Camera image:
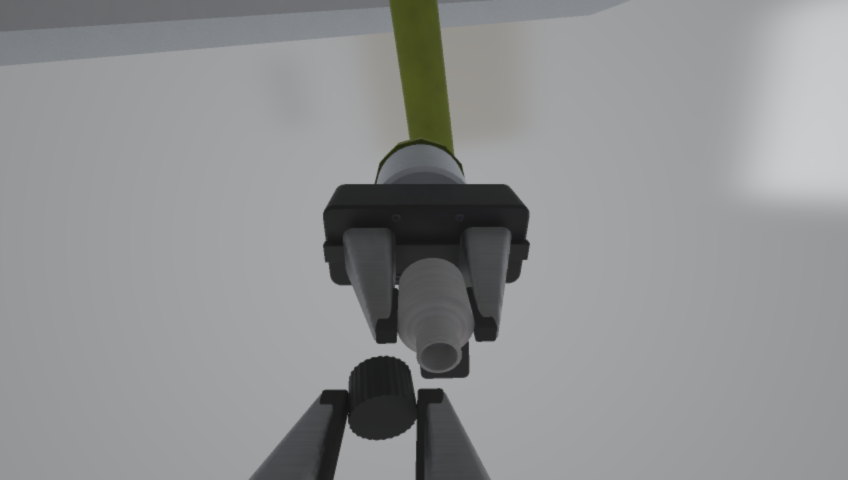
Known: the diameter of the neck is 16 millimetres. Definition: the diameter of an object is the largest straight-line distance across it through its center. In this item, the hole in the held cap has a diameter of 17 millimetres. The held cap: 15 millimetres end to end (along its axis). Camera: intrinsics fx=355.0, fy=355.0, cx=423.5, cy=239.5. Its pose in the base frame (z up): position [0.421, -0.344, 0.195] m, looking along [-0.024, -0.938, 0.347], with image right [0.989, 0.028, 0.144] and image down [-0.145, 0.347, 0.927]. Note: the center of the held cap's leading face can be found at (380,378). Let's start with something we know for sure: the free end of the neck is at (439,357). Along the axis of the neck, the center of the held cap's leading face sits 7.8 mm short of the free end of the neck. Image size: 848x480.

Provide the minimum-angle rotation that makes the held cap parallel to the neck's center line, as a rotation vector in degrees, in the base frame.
[-3, -1, 7]
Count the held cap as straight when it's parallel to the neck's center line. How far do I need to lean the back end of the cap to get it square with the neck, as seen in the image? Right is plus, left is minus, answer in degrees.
-8°
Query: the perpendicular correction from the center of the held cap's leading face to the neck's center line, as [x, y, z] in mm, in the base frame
[20.1, -0.2, 2.0]
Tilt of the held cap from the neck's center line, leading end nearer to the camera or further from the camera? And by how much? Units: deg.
2 deg nearer
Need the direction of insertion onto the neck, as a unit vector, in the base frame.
[0.00, -0.99, -0.11]
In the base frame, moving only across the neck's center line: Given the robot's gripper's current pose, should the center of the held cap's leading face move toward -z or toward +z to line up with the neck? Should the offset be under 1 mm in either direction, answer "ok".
+z
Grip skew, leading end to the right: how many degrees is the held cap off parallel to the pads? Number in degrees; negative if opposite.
-10
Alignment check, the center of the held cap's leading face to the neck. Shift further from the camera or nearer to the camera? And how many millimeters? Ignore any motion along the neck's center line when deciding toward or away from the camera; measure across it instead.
1.0 mm nearer
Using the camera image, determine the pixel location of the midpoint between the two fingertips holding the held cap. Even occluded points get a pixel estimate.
(383,396)
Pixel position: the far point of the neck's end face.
(438,373)
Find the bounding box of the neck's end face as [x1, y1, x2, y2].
[416, 339, 461, 373]
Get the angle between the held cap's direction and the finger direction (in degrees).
11
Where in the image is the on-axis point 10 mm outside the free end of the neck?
(441,379)
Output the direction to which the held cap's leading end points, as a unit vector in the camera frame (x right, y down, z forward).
[-0.18, -0.47, 0.86]
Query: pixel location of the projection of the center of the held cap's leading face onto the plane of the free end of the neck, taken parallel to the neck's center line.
(381,360)
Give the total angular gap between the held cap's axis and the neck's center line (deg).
8
